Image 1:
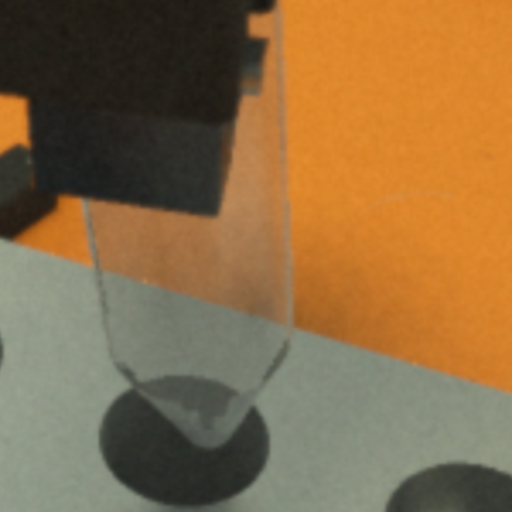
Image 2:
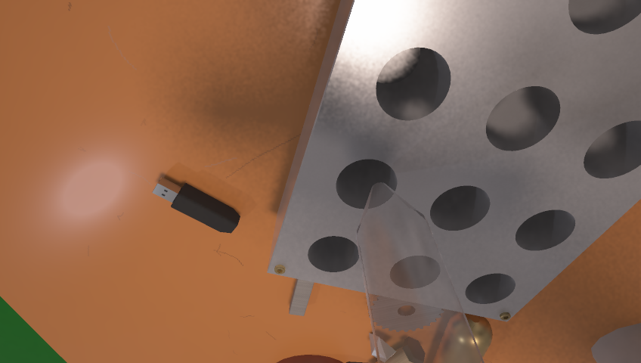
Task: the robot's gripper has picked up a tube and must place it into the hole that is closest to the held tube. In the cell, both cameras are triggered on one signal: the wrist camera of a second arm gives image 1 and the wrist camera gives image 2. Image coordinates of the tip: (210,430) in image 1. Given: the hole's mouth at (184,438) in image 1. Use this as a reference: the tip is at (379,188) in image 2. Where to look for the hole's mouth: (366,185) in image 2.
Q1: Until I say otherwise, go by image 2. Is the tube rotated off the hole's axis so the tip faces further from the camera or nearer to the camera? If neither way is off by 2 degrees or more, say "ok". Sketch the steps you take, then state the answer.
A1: Tip at (379,188)
50 mm back along its center line: (415,316)
If it were straight, that would be at (407,303)
The difference has a component of 15.7 px further from the camera
At about 2.3 px/mm, that's 15.7 / 2.3 = 6.8 mm
Its back end leans asin(6.8 / 50) = 8° that way, so its tip points nearer to the camera
=> nearer

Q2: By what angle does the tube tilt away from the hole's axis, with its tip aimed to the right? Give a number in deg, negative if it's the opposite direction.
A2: -2

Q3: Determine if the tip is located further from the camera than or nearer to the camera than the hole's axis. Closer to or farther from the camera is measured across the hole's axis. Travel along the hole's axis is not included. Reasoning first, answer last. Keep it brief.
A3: Image 2: tip at (379,188), hole at (366,185)
Image 1: tip at (210,430), hole at (184,438)
Let g be the gap along the axis, d the offset away from image 2's camera, and s the offset to the right in image 2
s ≈ 4.6 mm
In image 2 it looks 2.0 mm out along the axis: 0.58 g + 0.81 d - 0.02 s = 2.0
In image 1 it looks 1.4 mm out along the axis: 0.64 g - 0.2 d - 0.74 s = 1.4
Solving: g = 6.8 mm, d = -2.3 mm
=> nearer
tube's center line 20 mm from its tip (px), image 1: (199,336)
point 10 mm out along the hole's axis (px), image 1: (188,392)
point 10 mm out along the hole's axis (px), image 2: (369,200)
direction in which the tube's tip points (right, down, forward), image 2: [-0.05, -0.66, 0.75]
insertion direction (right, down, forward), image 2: [0.01, -0.57, 0.82]
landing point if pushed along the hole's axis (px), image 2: (376,178)
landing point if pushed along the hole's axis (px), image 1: (206,461)

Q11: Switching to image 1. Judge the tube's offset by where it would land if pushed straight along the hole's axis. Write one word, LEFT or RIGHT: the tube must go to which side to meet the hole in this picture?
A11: LEFT

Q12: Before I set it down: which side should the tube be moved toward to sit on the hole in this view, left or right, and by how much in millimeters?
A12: Left, 3.5 millimeters
